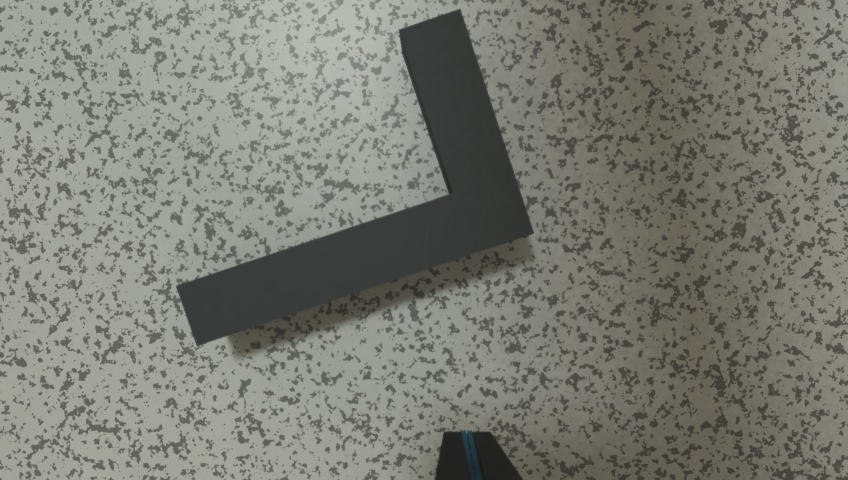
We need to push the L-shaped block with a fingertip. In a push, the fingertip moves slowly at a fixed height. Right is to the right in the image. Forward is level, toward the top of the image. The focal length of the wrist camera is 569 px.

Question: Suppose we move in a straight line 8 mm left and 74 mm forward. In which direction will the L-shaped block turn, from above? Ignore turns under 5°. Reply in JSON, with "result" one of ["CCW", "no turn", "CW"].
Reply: {"result": "CCW"}
